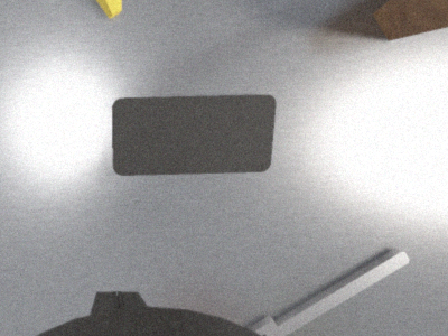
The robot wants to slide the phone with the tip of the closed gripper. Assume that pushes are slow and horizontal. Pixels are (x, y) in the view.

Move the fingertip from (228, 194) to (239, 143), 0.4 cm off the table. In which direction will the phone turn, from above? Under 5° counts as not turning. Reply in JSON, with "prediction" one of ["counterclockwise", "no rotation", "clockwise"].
{"prediction": "counterclockwise"}

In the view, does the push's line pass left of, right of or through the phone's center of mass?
Right of it

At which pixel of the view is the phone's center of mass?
(191, 135)

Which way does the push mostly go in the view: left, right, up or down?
up
